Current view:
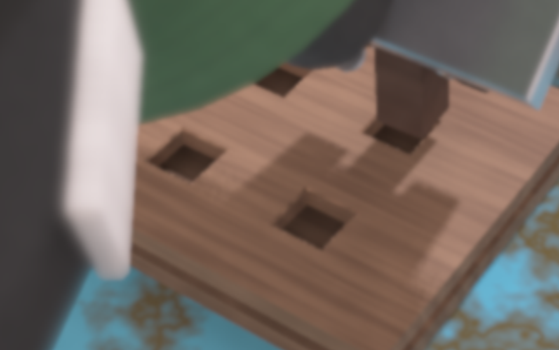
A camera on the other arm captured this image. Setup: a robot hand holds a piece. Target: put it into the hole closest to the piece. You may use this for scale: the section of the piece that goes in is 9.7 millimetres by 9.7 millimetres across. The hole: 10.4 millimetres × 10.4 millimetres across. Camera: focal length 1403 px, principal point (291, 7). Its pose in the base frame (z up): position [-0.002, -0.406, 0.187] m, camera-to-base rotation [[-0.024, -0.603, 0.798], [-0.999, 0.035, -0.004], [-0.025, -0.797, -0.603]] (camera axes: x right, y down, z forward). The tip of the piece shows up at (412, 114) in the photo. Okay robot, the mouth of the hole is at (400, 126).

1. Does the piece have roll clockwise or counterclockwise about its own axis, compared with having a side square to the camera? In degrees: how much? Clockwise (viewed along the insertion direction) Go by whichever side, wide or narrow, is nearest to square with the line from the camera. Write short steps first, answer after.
Across its lower end, its midline runs from (390, 105) to (435, 123)
Square to the camera, that would run from (386, 114) to (439, 114)
So it's rolled about 31° clockwise
=> Clockwise, 31 degrees
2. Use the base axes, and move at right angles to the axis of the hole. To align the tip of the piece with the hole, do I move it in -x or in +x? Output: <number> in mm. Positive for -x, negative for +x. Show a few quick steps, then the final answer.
Move right ≈ -2.2 mm, along [-0.11, -0.99, 0.00]
Move away from the camera ≈ 1.9 mm, along [0.99, -0.11, 0.00]
x: -2.2 × -0.11 + 1.9 × 0.99 = 2.1 mm
=> -2.1
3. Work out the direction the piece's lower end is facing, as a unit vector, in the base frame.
[0.01, -0.04, -1.00]
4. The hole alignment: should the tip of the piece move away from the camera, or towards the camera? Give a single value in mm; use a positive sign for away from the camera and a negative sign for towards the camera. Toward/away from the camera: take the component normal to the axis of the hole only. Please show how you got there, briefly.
Lower end at (412, 114), hole at (400, 126)
Gap along the axis ≈ 4.8 mm
Pushed straight in, it lands at (412, 133)
Its miss has a component of 7.0 px towards the camera
Scale that way ≈ 3.61 px/mm
Offset = 7.0 / 3.61 = 1.9 mm
=> 1.9
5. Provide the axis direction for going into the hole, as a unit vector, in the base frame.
[0.00, 0.00, -1.00]
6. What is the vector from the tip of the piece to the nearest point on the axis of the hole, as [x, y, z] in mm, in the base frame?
[2.2, 1.9, 0.0]
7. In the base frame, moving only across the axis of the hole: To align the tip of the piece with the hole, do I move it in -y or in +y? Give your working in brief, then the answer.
Move right ≈ -2.2 mm, along [-0.11, -0.99, 0.00]
Move away from the camera ≈ 1.9 mm, along [0.99, -0.11, 0.00]
y: -2.2 × -0.99 + 1.9 × -0.11 = 2.0 mm
=> +y
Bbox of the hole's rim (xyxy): [362, 101, 439, 153]
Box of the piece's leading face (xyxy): [376, 90, 448, 139]
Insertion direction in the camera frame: [0.03, 0.80, 0.60]
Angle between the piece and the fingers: 40 degrees
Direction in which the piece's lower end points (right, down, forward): [0.06, 0.79, 0.61]
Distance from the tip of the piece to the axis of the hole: 2.9 mm
